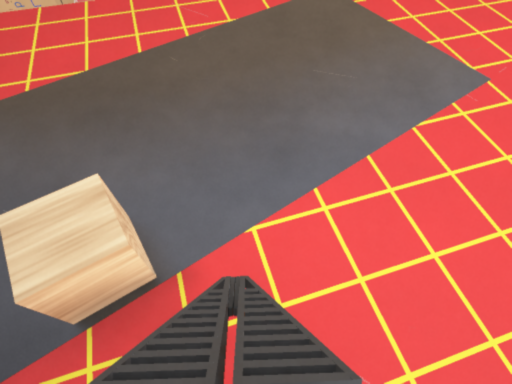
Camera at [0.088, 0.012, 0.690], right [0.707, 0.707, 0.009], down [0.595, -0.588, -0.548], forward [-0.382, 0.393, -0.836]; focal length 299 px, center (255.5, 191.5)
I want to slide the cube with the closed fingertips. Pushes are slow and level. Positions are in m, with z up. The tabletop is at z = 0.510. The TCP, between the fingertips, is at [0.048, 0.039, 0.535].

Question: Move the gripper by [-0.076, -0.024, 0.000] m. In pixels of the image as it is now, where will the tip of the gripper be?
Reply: [117, 216]

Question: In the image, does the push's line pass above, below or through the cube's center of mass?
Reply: Above it

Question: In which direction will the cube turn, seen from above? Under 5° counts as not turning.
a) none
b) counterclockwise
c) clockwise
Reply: b

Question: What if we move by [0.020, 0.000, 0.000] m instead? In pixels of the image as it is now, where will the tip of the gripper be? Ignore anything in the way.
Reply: [263, 308]

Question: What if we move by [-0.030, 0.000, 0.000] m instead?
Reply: [199, 242]
